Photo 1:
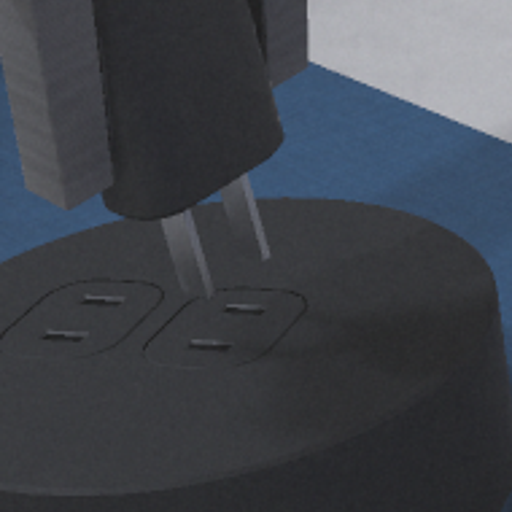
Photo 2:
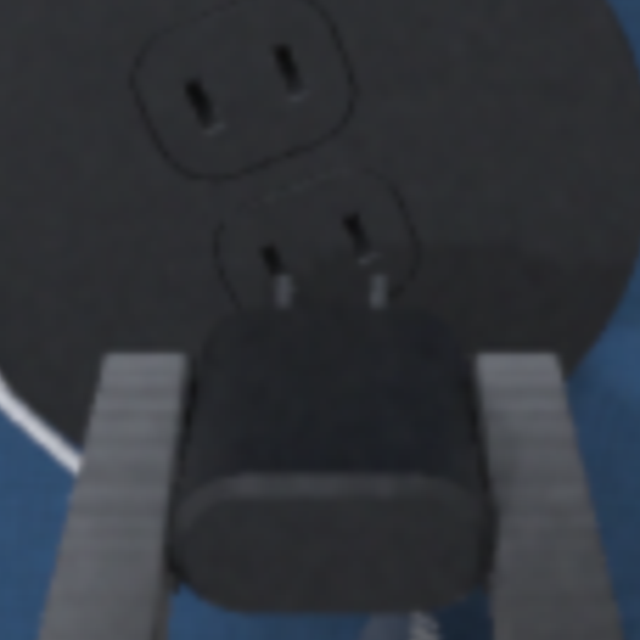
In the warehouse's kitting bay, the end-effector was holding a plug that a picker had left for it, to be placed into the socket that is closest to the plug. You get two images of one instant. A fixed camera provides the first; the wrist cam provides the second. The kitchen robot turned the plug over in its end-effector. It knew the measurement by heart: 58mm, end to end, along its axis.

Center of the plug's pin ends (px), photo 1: [227, 275]
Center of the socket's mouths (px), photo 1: [226, 327]
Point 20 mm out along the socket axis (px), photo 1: [206, 220]
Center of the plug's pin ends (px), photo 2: [331, 293]
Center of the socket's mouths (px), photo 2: [317, 253]
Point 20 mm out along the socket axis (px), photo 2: [329, 324]
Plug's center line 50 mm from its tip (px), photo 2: [331, 510]
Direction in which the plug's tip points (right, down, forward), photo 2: [0.00, -0.48, 0.88]
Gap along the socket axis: 9.6 mm
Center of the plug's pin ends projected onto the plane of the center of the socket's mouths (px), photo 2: [325, 260]
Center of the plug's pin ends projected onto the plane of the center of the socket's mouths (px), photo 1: [236, 325]

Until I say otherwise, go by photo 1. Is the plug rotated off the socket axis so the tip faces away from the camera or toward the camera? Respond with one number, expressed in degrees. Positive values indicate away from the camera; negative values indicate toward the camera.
2

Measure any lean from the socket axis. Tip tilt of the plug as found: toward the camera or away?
As found, the tip is tilted 2° away from the camera.

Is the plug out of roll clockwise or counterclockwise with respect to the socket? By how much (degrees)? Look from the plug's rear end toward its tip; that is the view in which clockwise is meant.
Clockwise, 21°

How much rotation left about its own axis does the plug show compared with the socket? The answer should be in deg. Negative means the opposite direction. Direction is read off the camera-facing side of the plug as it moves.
21

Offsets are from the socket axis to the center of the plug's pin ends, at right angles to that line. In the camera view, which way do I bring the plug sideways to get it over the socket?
To the left

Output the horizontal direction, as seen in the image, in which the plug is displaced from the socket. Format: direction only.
right
